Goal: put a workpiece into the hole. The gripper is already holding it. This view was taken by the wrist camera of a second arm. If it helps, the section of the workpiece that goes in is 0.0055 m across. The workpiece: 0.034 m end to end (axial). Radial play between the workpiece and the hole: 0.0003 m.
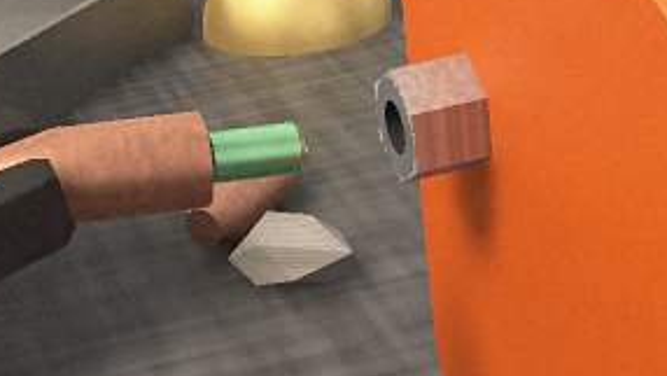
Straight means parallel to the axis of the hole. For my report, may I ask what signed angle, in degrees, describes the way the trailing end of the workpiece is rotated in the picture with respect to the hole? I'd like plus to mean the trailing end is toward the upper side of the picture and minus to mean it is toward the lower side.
+6°
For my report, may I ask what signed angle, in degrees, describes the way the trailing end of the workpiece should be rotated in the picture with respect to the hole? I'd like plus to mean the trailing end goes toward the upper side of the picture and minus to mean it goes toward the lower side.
-6°
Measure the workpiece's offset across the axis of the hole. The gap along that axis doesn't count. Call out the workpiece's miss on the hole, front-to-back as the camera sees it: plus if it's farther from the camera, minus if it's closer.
+4.8 mm
